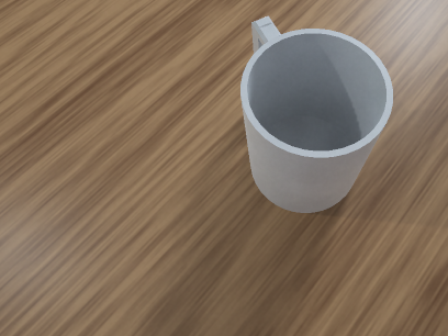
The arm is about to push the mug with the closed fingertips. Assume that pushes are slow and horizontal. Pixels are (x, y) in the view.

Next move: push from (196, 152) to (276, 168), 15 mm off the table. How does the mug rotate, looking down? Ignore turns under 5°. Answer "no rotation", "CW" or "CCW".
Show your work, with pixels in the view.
In the view, it goes mostly right.
The center of mass is at (303, 128). Projected to the push's height, it's at (301, 146).
The push's line passes below the center of mass.
Pushing right, below the center of mass, turns it counterclockwise.
Answer: CCW
